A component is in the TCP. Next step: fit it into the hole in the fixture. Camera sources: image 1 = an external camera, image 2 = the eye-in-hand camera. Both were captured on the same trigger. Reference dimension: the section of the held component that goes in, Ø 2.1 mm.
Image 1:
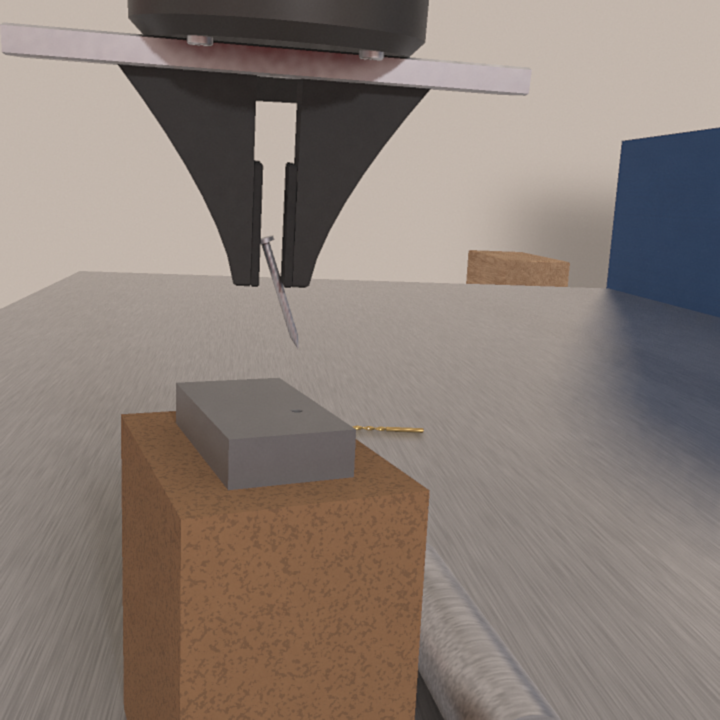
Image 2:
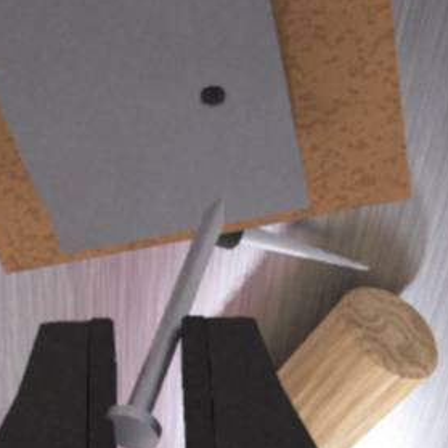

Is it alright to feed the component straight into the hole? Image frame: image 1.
Not yet. Tilt the component's rear end 18.5° to the right and 2.9° further from the camera, pivoting on its tip. Then slide it straight in.
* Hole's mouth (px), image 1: (296, 410)
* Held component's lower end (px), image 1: (297, 348)
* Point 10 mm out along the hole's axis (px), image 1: (297, 371)
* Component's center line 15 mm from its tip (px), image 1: (279, 290)
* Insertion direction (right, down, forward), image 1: [-0.05, 0.98, 0.19]
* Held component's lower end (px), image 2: (221, 197)
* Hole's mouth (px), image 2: (212, 96)
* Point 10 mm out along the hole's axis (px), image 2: (219, 157)
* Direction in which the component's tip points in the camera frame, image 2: [0.31, -0.67, 0.67]
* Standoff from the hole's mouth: 15.9 mm
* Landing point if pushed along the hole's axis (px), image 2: (210, 96)
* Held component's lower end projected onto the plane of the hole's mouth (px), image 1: (295, 410)
